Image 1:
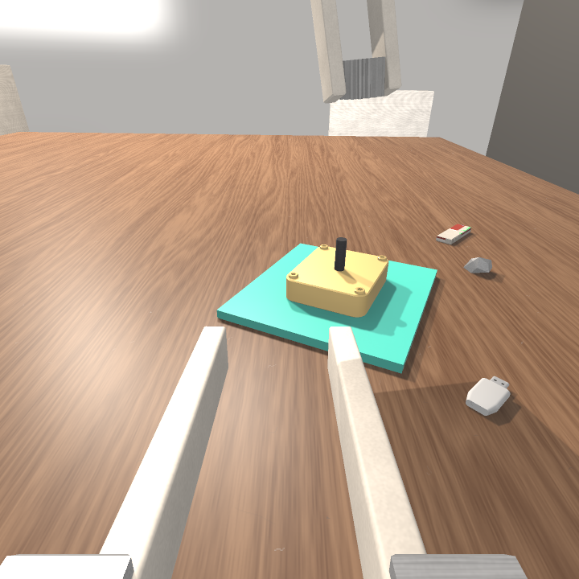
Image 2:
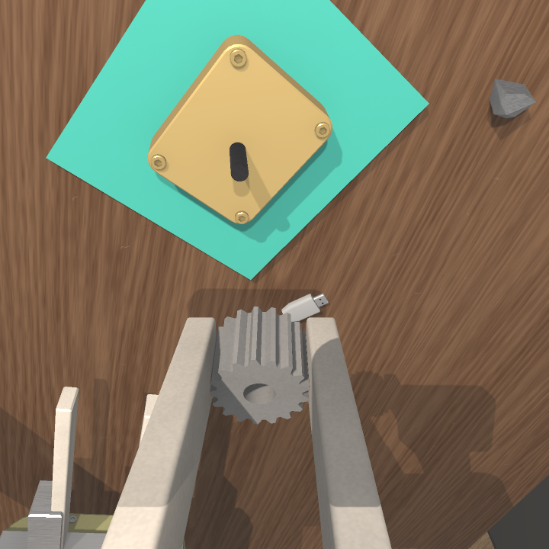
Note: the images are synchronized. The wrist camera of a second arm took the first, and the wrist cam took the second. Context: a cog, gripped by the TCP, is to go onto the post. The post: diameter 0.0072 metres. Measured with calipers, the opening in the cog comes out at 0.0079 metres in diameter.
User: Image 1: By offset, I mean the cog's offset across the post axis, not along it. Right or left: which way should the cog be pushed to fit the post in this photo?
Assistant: It should be pushed to the left.
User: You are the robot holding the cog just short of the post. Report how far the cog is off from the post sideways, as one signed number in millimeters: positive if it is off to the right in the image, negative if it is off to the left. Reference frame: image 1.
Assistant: +4 mm
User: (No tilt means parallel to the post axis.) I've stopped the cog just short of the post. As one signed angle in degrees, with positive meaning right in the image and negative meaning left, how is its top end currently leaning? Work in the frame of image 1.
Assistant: -5°
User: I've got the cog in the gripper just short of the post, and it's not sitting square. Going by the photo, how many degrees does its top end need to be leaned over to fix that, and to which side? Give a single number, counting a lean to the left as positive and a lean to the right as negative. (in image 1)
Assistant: -5°
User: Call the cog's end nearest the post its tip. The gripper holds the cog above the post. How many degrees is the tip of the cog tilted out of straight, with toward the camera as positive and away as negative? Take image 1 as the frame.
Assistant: -2°
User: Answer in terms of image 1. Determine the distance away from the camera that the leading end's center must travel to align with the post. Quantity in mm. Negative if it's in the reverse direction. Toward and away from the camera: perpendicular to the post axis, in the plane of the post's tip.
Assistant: 5
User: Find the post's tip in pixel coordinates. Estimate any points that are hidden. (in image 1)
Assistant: x=341, y=239
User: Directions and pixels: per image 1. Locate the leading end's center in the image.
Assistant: x=361, y=97
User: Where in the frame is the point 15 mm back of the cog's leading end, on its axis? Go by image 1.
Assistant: x=361, y=65
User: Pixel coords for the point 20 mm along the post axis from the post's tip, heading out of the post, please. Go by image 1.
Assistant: x=344, y=210
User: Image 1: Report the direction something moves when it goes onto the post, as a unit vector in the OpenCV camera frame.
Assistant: [-0.01, 0.88, 0.48]
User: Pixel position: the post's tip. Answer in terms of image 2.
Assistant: x=239, y=173
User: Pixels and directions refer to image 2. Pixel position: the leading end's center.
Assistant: x=261, y=339
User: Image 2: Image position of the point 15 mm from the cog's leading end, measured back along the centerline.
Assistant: x=259, y=383
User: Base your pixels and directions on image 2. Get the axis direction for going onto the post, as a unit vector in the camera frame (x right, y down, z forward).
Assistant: [-0.10, -0.61, 0.78]
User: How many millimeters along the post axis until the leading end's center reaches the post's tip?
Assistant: 86 mm
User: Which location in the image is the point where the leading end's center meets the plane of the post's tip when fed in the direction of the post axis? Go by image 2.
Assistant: x=245, y=187
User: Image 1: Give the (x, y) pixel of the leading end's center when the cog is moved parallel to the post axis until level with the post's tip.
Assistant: x=348, y=242
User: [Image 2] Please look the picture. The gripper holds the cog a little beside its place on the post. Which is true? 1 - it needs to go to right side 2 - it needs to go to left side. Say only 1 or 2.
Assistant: 2
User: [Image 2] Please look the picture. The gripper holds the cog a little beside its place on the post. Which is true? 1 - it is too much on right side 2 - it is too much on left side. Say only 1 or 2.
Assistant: 1
